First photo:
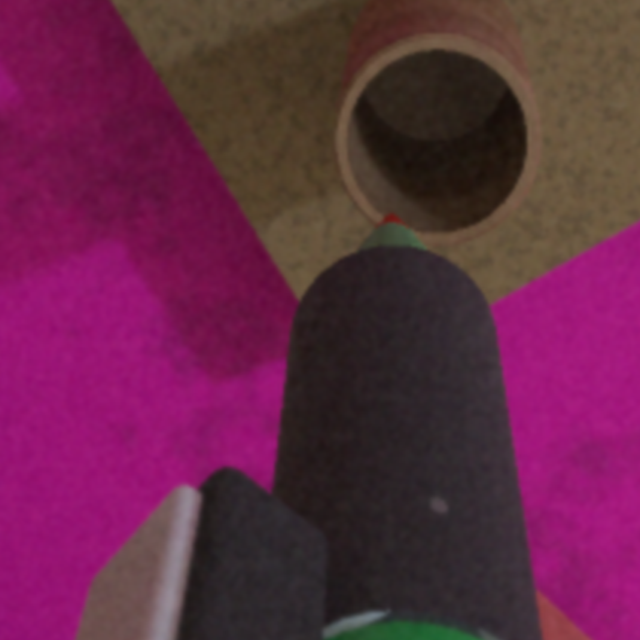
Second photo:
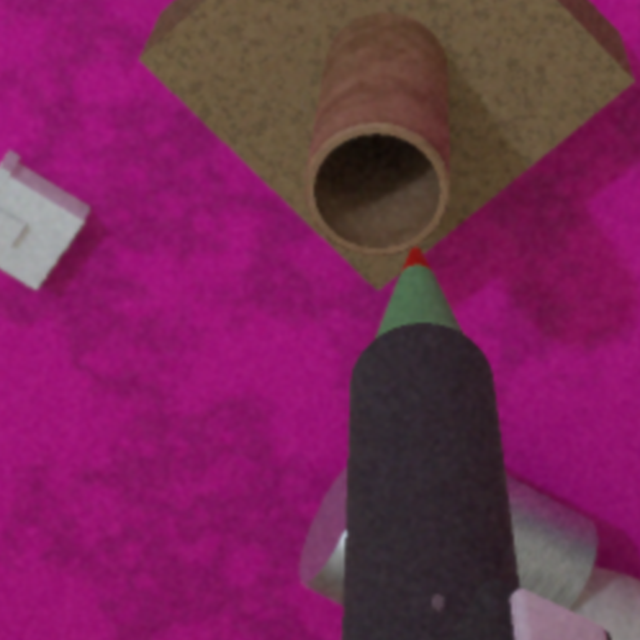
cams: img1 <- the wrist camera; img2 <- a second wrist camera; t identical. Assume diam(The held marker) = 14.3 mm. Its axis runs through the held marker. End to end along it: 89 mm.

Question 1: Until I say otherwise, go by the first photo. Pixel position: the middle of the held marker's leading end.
(391,222)
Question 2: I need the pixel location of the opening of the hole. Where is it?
(436,143)
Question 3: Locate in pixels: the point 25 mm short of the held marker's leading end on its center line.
(393,329)
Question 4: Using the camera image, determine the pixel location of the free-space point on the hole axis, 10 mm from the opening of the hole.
(437,171)
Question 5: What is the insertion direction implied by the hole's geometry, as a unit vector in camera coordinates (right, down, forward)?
[0.02, -0.48, 0.88]
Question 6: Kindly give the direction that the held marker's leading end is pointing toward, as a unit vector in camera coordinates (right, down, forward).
[0.00, -0.52, 0.86]
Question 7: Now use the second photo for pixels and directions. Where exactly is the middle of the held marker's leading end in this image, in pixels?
(415,252)
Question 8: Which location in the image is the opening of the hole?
(376,191)
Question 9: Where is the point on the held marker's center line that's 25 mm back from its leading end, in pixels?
(421,369)
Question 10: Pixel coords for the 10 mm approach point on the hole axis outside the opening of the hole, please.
(373,231)
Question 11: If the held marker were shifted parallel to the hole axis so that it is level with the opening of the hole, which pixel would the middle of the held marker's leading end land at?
(416,212)
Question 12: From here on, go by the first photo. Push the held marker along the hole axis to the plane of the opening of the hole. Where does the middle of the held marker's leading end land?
(393,192)
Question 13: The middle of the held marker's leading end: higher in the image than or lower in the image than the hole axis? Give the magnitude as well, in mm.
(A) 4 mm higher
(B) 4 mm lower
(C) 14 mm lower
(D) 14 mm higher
B
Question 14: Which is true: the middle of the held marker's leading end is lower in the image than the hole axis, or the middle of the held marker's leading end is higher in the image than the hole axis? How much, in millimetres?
4 mm lower
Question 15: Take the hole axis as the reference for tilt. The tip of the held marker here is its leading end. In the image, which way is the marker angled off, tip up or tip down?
Tip up
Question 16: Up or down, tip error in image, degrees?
Up 2°
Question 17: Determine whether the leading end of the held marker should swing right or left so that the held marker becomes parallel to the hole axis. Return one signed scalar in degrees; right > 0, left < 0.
+1
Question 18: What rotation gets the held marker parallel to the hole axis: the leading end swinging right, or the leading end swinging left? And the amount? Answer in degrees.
1° right
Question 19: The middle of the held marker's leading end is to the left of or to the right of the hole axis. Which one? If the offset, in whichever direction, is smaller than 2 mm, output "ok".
left
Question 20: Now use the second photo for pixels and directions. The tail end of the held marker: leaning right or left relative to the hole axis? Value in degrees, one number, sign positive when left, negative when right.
-2
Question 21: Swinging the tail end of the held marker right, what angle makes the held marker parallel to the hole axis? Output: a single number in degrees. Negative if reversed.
-2
